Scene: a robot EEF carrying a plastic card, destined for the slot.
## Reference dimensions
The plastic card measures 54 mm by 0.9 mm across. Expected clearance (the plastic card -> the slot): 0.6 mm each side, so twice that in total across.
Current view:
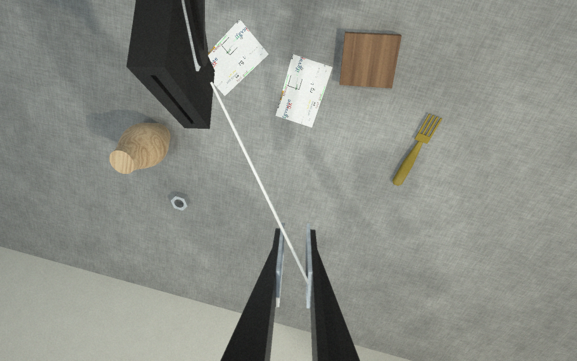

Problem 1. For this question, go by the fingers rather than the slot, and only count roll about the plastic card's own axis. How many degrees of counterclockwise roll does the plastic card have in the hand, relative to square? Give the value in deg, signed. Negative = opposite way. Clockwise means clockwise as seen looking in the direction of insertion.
0
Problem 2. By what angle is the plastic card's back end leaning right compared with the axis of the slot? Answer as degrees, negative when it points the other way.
+27
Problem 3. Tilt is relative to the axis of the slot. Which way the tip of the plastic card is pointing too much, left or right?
It points too much to the left.
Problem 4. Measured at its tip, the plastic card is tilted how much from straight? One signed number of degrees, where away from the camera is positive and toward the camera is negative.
+10°
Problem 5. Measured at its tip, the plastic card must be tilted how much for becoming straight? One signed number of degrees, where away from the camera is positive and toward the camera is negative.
-10°
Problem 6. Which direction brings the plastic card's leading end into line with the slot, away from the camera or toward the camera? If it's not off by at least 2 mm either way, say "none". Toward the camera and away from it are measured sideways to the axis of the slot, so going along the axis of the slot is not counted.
Away
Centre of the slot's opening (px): (176, 104)
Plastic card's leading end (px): (225, 109)
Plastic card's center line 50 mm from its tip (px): (270, 203)
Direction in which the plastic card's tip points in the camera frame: [-0.44, -0.88, 0.19]
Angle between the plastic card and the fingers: 62 degrees
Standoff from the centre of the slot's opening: 3 mm
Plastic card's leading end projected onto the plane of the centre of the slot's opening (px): (225, 103)
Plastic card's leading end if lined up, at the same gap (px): (176, 110)
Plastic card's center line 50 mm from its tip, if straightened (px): (216, 214)
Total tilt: 28 degrees
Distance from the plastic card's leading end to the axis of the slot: 24 mm
